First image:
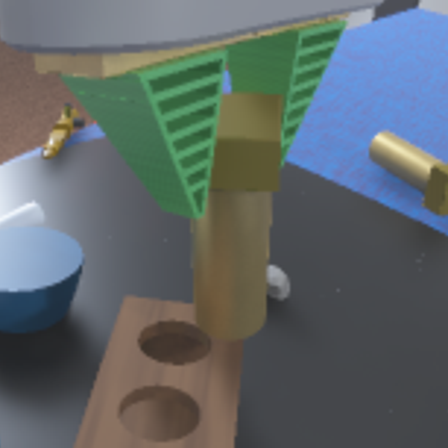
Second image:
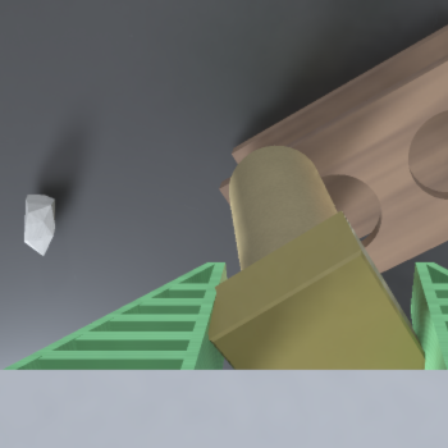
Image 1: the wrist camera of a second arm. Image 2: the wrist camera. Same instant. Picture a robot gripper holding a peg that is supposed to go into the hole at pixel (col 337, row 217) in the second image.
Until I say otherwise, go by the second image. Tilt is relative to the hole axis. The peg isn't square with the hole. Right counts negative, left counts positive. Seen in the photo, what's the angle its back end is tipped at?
-10.2°
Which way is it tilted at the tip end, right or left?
left
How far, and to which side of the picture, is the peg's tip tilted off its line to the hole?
10.2° to the left
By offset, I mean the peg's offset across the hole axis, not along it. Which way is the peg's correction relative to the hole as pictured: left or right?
Right
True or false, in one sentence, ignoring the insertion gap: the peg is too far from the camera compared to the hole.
False, it is not too far from the camera.
